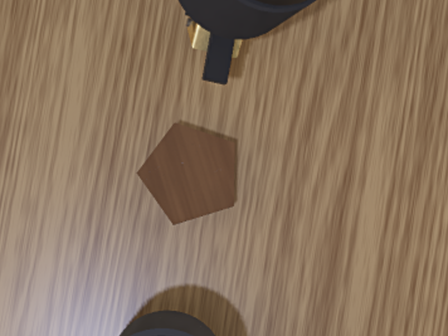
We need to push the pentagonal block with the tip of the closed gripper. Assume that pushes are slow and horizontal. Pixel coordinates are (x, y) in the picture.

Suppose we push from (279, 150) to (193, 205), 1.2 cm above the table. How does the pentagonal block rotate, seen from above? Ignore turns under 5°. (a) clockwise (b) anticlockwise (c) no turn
a
